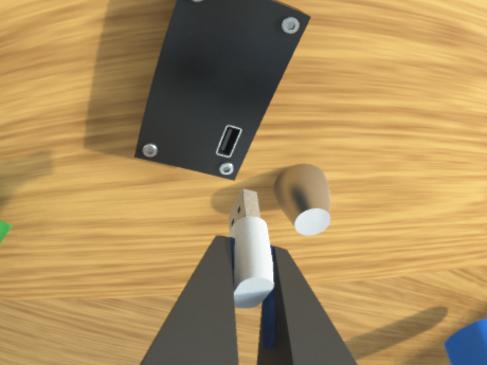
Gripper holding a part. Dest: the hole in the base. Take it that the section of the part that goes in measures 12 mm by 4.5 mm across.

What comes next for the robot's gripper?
Tilt the part's back end 3° nearer to the camera, pivoting on its tip. Shift the part 1.8 mm to the left. Then push it straight in.
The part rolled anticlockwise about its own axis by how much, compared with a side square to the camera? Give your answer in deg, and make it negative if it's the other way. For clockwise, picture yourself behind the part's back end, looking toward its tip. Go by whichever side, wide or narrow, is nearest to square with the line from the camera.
-25
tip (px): (241, 204)
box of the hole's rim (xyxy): [216, 125, 240, 156]
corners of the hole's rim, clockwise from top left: (227, 125), (240, 129), (229, 156), (216, 153)
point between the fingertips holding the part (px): (248, 244)
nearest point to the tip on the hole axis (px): (235, 205)
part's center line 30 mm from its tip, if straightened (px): (253, 287)
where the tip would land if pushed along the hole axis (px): (233, 140)
